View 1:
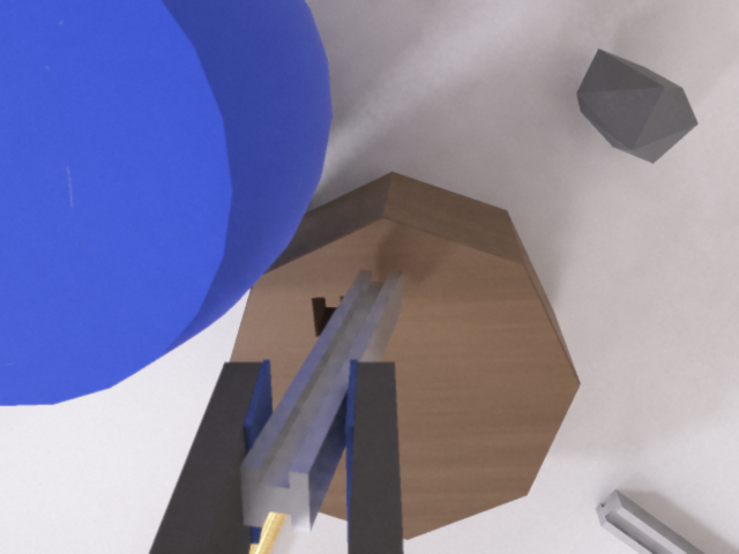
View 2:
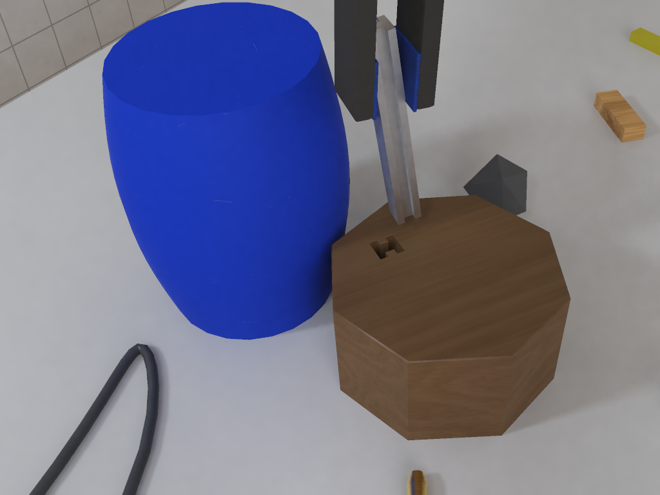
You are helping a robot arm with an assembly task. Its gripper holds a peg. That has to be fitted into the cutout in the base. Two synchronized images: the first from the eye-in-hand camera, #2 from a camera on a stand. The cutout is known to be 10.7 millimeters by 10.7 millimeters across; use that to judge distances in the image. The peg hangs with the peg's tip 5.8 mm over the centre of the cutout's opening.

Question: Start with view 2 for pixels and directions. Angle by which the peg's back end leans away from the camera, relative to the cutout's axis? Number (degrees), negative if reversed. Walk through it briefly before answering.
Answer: Tip at [405, 213]
50 mm back along its center line: [389, 114]
If it were straight, that would be at [405, 110]
The difference has a component of 3.3 px towards the camera
At about 1.56 px/mm, that's 3.3 / 1.56 = 2.1 mm
Its back end leans asin(2.1 / 50) = 2° that way, so its tip points away from the camera
=> -2
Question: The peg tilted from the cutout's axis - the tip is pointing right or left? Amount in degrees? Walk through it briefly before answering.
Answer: Tip at [405, 213]
50 mm back along its center line: [389, 114]
If it were straight, that would be at [405, 110]
The difference has a component of 15.5 px left
At about 2.75 px/mm, that's 15.5 / 2.75 = 5.6 mm
Its back end leans asin(5.6 / 50) = 6° that way, so its tip points right
=> 6° right
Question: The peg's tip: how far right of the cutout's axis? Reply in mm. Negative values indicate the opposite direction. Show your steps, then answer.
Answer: Tip at [405, 213], cutout at [386, 246]
Gap along the axis ≈ 5.8 mm
Pushed straight in, it lands at [405, 223]
Its miss has a component of 18.8 px right
Scale that way ≈ 2.46 px/mm
Offset = 18.8 / 2.46 = 7.6 mm
=> 7.6
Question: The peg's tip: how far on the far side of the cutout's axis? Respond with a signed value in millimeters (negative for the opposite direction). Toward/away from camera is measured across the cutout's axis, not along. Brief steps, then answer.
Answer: View 2: tip at [405, 213], cutout at [386, 246]
View 1: tip at [381, 290], cutout at [334, 316]
Let g be the gap along the axis, d the offset away from view 2's camera, and s the offset to the right in view 2
s ≈ 7.6 mm
In view 2 it looks 13.4 mm out along the axis: 0.72 g + 0.69 d - 0.01 s = 13.4
In view 1 it looks -9.2 mm out along the axis: 0.4 g - 0.91 d + 0.1 s = -9.2
Solving: g = 5.8 mm, d = 13.5 mm
=> 13.5
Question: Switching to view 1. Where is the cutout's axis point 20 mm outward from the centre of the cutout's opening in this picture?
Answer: [325, 350]
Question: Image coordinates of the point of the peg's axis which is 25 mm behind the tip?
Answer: [360, 331]
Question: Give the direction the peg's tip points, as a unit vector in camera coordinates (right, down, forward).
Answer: [0.18, -0.34, 0.92]
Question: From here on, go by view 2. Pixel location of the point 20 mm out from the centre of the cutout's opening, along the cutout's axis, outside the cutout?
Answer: [385, 208]
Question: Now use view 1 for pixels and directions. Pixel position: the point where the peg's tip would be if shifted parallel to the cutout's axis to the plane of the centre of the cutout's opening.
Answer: [382, 281]
